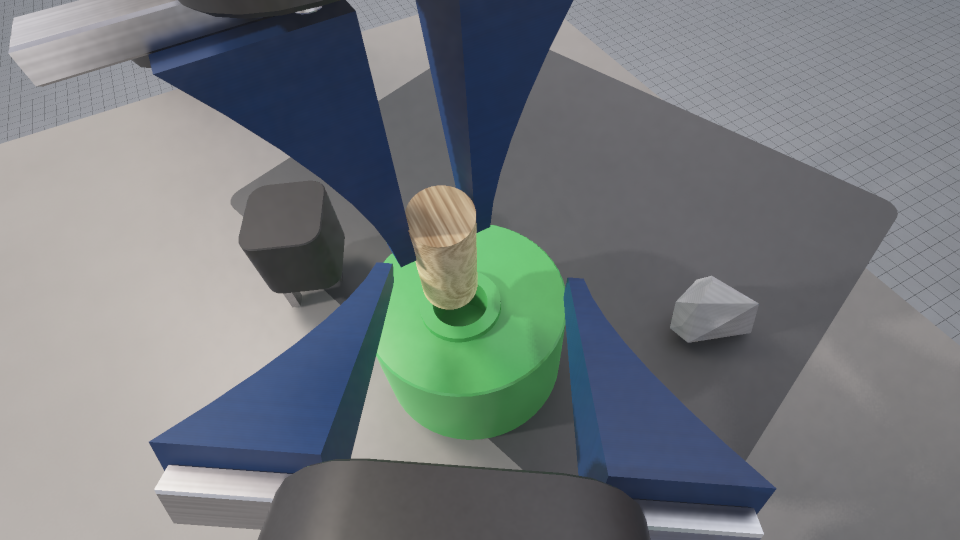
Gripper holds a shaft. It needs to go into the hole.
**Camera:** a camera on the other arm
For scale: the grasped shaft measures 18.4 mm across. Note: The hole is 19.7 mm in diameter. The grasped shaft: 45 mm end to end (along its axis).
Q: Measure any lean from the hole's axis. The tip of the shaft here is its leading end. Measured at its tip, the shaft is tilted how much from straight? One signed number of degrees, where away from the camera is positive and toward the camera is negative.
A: +11°

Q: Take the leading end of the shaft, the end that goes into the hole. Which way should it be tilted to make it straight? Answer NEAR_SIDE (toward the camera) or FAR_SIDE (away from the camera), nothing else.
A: NEAR_SIDE

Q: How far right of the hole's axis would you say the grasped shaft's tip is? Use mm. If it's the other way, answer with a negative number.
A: -2

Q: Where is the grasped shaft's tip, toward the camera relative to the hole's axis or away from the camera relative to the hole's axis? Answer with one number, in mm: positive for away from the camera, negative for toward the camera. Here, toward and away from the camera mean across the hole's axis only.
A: -1

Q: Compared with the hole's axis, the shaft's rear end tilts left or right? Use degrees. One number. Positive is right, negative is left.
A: 1
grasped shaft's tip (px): (450, 283)
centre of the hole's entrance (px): (460, 302)
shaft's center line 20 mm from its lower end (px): (446, 257)
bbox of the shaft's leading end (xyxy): [422, 259, 477, 309]
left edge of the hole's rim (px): (432, 307)
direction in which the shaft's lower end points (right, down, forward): [-0.01, 0.41, 0.91]
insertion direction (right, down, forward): [0.05, 0.58, 0.81]
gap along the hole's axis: 13 mm
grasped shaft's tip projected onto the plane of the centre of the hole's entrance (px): (454, 304)
